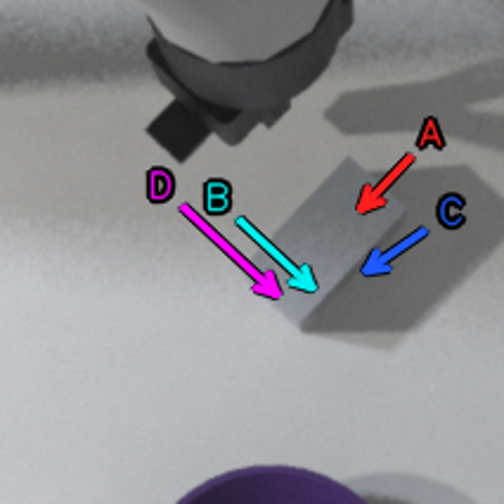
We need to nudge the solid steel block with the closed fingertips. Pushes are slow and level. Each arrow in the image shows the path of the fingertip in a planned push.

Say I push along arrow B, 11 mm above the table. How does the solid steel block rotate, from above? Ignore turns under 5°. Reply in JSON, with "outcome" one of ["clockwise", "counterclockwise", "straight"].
{"outcome": "counterclockwise"}
